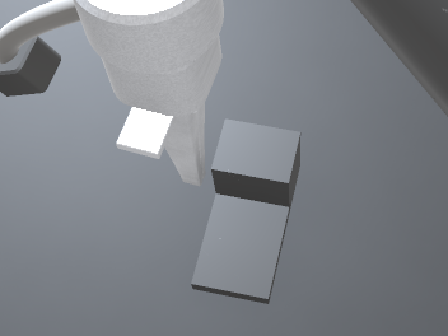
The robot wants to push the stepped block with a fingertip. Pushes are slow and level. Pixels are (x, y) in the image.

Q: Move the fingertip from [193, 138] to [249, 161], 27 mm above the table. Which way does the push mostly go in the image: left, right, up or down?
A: right

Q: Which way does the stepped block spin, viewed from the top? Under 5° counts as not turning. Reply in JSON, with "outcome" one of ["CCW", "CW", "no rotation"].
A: {"outcome": "CW"}
